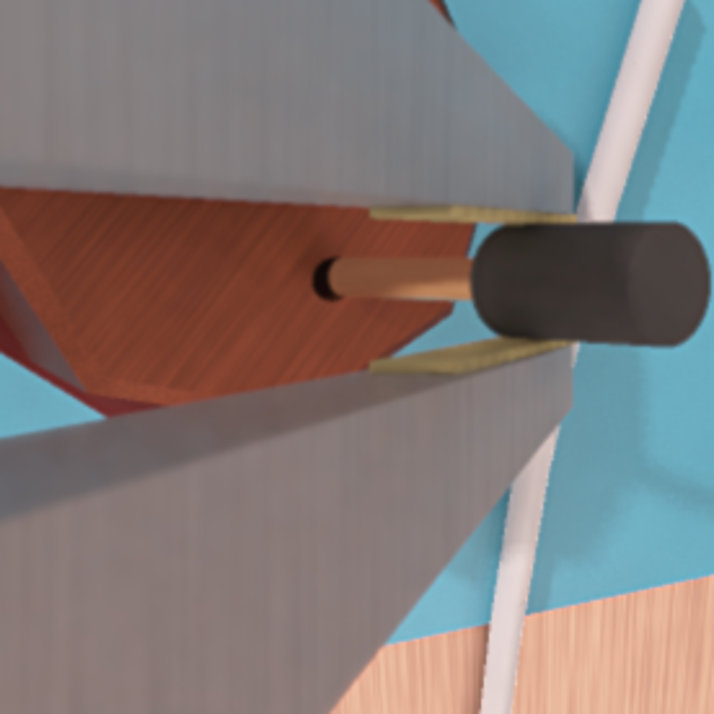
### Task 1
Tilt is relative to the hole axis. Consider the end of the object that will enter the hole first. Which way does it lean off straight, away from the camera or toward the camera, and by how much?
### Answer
Toward the camera, 6°
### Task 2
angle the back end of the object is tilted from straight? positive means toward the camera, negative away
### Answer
-6°
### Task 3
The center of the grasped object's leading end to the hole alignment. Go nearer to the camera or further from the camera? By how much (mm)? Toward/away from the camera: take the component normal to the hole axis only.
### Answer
Further, 0.3 mm
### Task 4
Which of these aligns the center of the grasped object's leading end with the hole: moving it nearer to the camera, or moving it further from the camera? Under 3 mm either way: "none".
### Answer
none
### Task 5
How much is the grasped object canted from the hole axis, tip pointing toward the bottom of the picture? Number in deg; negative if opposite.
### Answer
9
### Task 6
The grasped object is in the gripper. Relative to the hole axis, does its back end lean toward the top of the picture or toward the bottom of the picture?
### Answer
Up
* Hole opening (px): [333, 279]
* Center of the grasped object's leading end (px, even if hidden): [344, 276]
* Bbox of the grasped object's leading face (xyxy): [330, 260, 357, 292]
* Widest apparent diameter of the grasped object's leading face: 32 px
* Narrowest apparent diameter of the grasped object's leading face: 27 px
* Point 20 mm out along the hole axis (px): [430, 308]
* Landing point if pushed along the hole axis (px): [333, 273]
